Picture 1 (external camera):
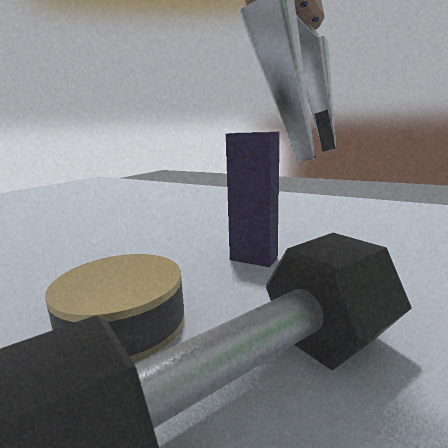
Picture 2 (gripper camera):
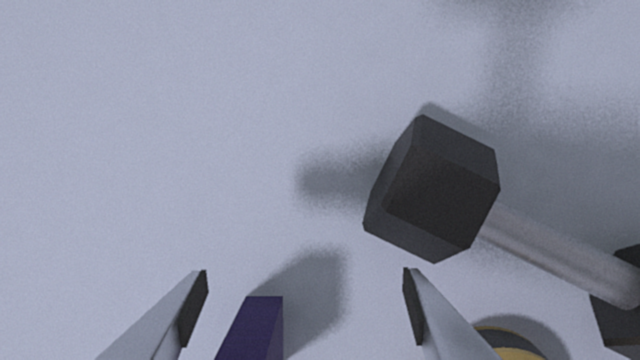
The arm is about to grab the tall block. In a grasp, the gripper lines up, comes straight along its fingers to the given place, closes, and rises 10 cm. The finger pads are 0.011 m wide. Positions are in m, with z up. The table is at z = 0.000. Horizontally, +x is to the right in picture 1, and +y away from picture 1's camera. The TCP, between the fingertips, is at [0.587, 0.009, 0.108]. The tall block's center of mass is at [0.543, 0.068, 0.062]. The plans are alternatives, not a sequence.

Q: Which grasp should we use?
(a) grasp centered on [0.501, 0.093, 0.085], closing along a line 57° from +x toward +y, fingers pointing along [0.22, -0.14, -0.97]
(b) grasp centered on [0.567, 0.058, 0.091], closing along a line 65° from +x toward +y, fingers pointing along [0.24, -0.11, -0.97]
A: (b)

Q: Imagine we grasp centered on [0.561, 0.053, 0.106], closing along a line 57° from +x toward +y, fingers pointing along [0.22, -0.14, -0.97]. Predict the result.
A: It's held firmly, and lifts cleanly.

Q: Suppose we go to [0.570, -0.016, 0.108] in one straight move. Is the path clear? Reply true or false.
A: true

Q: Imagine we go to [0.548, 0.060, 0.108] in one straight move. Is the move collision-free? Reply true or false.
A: true

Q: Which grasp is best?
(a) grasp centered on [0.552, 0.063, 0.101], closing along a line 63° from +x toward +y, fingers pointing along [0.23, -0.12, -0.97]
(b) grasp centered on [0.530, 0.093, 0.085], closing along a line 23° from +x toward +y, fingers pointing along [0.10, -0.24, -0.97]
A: (a)

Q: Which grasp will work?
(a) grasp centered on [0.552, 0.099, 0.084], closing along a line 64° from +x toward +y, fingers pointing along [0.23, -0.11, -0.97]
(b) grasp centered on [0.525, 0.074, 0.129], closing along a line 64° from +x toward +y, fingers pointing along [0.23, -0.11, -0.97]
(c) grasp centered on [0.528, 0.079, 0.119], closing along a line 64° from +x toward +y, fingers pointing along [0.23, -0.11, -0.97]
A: (c)
